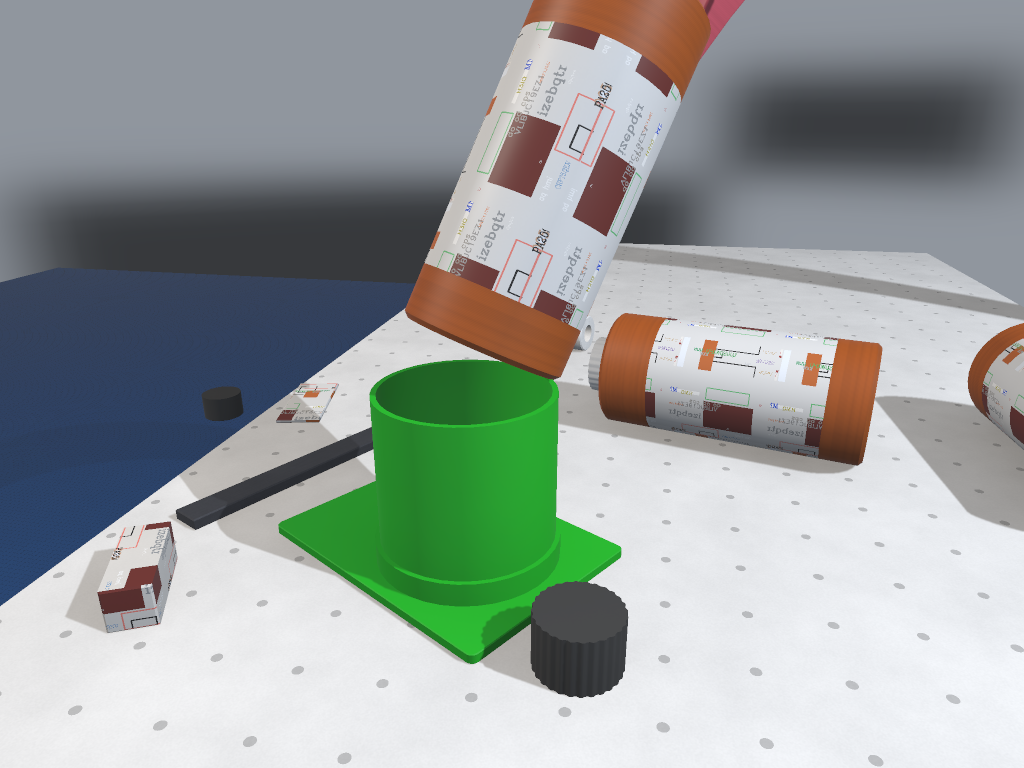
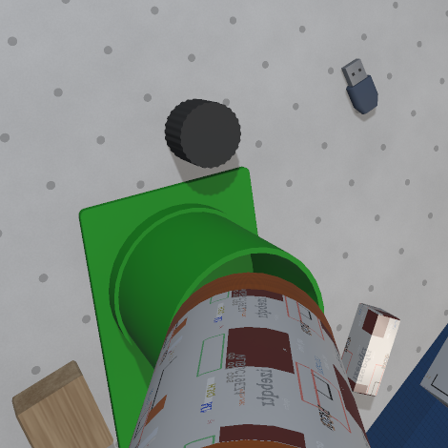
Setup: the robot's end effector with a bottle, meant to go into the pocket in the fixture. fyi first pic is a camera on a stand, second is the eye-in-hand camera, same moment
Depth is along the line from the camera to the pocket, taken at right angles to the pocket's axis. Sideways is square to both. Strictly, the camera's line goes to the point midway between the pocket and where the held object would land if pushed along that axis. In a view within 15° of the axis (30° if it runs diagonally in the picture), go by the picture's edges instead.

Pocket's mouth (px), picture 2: (249, 336)
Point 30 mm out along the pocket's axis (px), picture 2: (287, 370)

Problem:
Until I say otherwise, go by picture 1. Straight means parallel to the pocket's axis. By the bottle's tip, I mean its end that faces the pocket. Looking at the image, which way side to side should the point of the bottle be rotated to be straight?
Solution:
Right

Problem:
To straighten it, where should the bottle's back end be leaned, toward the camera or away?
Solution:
It should be leaned toward the camera.

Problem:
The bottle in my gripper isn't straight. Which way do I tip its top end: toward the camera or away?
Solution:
Toward the camera.
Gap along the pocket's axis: 15.5 mm

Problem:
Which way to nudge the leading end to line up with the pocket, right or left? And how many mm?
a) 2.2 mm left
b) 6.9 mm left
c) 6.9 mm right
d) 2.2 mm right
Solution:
b

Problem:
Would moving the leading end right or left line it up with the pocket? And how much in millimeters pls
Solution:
Left, 6.9 mm
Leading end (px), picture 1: (481, 348)
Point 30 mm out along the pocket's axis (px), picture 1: (462, 315)
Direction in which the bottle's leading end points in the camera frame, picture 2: [0.00, 0.00, 1.00]
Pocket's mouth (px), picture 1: (464, 389)
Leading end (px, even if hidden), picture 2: (249, 356)
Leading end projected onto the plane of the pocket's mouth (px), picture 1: (482, 385)
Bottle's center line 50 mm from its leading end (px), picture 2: (249, 429)
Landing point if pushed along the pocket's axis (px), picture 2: (231, 340)

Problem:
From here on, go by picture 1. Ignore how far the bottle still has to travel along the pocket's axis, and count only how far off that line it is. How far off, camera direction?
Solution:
4.5 mm too far from the camera.

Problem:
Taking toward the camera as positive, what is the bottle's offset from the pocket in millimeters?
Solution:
-4.5 mm
